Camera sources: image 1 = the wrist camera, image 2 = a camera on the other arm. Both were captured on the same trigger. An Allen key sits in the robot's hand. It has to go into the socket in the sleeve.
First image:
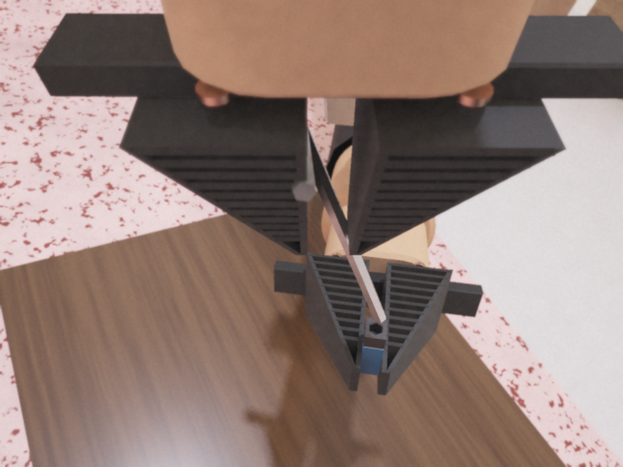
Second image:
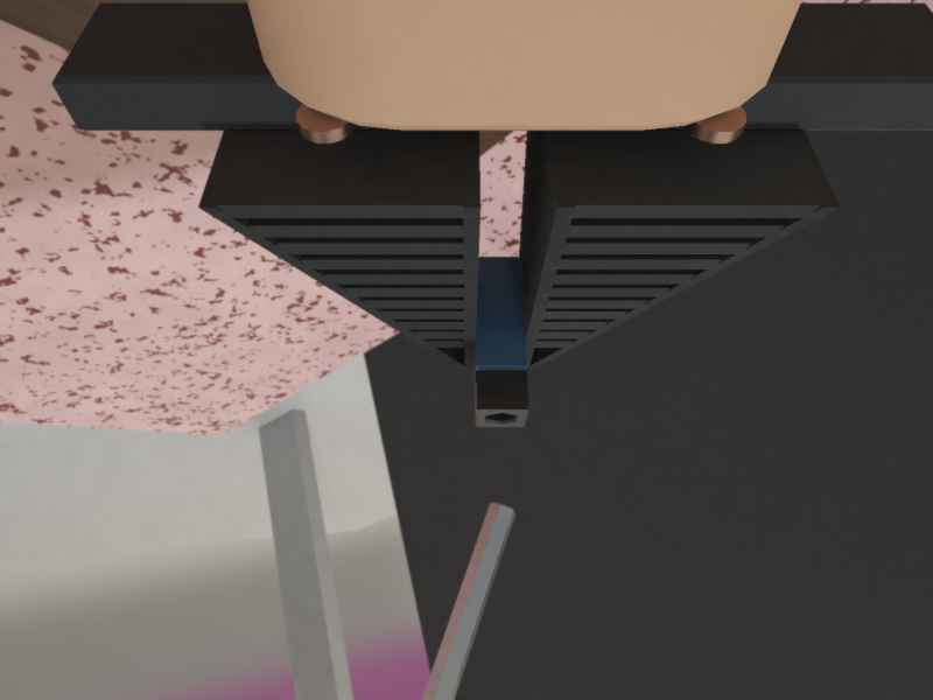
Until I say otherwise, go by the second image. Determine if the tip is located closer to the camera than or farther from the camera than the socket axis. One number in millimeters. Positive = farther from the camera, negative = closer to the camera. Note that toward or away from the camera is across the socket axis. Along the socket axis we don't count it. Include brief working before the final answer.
The second image: tip at [503, 507], socket at [501, 418]
The first image: tip at [380, 318], socket at [376, 328]
Let g be the gap along the axis, d the offset away from the second image's camera, and s the offset to the right in the second image
s ≈ 0.1 mm
In the second image it looks 11.9 mm out along the axis: 0.95 g + 0.31 d = 11.9
In the first image it looks 3.2 mm out along the axis: 0.56 g - 0.82 d + 0.13 s = 3.2
Solving: g = 11.3 mm, d = 3.8 mm
So: 3.8
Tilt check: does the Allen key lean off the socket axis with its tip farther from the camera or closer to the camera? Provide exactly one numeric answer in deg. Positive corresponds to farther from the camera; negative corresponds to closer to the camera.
0
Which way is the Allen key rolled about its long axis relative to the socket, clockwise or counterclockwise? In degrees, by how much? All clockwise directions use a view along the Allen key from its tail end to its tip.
14° counterclockwise
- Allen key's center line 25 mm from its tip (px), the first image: [357, 263]
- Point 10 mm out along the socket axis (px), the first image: [379, 309]
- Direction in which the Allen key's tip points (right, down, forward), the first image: [0.34, 0.69, 0.63]
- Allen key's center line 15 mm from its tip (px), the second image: [465, 619]
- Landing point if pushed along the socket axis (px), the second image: [501, 427]
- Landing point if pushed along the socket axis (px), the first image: [376, 338]
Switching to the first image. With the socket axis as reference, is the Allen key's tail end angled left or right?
Left
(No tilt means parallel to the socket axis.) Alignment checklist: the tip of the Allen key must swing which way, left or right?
left
